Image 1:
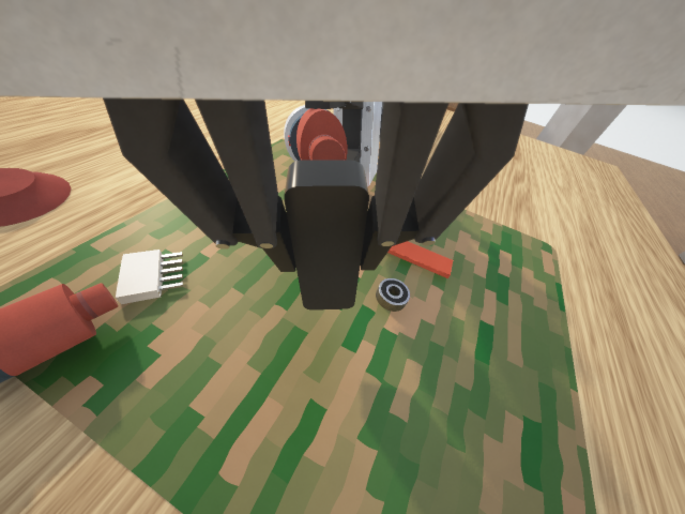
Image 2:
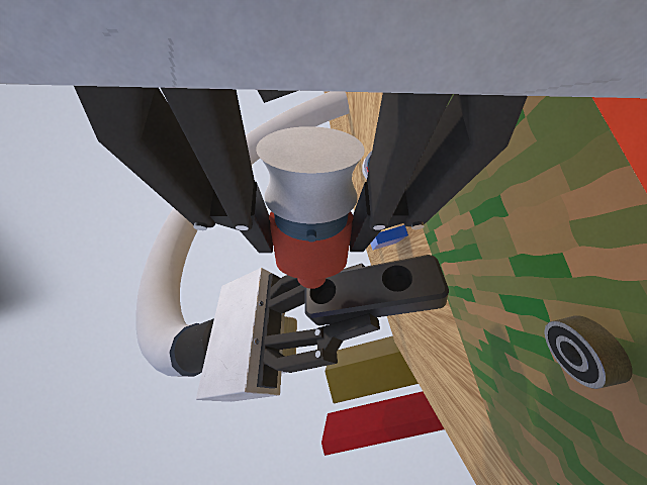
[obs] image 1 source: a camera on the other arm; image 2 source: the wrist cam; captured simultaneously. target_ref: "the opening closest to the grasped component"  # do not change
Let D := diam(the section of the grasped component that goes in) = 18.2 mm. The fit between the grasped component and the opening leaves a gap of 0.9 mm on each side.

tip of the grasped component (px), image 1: (328, 157)
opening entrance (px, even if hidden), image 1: (323, 186)
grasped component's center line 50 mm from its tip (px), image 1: (316, 142)
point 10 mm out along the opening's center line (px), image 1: (323, 173)
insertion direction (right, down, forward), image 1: [0.05, 0.78, -0.62]
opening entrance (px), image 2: (322, 291)
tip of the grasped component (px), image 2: (311, 277)
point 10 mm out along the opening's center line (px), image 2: (318, 285)
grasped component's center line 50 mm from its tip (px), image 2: (311, 215)
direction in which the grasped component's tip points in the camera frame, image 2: [-0.03, 0.71, 0.70]
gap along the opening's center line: 26.7 mm
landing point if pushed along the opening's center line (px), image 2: (324, 294)
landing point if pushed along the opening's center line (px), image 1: (329, 188)
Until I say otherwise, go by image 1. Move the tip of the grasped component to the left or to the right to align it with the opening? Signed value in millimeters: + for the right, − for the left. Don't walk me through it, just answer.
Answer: -2.7
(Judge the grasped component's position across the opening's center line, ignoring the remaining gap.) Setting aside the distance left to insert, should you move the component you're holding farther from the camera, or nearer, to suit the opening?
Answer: Nearer
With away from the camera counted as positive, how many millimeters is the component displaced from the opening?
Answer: 1.2 mm
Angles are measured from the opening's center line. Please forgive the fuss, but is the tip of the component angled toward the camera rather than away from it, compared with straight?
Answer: Yes
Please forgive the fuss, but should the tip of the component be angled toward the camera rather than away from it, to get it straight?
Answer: No
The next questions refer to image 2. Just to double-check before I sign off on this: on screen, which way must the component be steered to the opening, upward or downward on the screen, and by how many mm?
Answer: Upward, 2.7 mm
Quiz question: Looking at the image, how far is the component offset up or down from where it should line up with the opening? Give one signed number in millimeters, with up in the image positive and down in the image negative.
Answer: -2.7 mm
